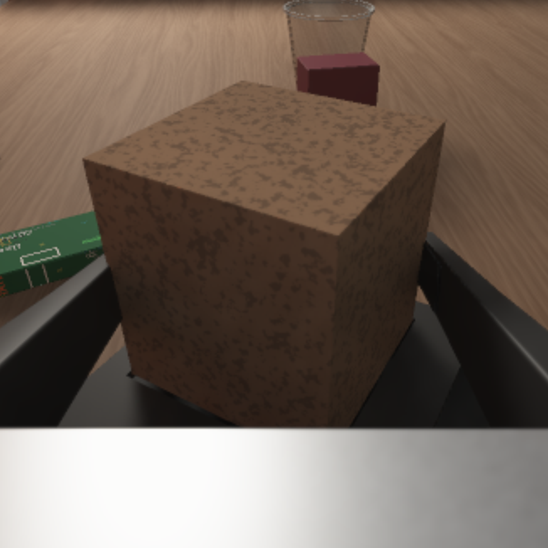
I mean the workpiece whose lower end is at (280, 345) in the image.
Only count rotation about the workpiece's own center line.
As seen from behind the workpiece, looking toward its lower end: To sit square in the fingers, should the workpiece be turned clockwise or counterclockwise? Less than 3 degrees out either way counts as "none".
Counterclockwise
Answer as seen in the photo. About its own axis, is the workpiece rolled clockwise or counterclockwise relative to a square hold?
Clockwise
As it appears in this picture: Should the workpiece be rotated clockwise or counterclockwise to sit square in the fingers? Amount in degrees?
Counterclockwise, 29.3 degrees
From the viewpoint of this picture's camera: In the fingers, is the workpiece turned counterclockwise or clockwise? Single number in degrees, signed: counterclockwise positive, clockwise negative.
-29.3
